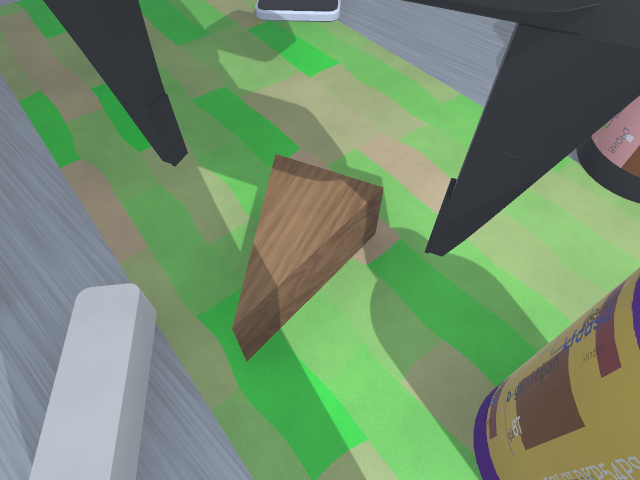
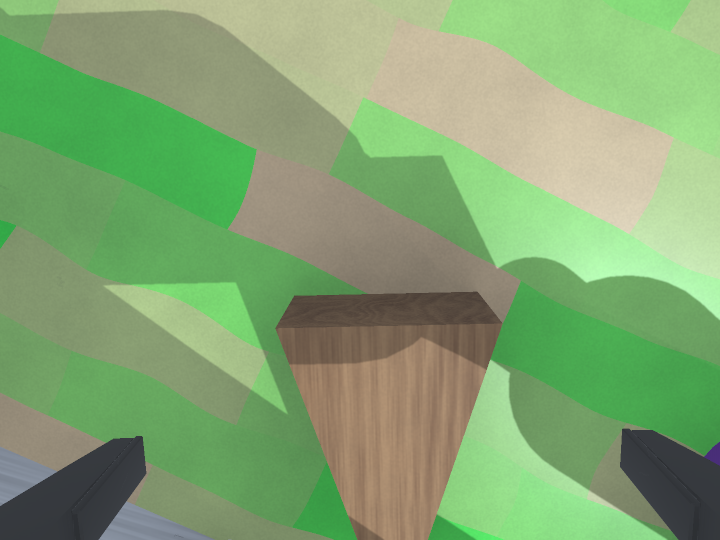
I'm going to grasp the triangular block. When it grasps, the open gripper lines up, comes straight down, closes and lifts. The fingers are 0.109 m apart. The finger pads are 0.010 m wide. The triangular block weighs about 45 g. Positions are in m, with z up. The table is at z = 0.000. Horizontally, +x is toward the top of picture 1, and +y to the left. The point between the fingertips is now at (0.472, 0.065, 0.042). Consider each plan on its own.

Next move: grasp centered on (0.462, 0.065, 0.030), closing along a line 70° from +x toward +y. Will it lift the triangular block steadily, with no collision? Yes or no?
Yes

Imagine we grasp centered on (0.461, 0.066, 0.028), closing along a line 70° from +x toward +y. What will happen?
It's held firmly, and lifts cleanly.

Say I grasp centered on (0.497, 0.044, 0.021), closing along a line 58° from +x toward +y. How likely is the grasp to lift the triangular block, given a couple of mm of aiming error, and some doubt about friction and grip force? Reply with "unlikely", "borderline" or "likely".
borderline
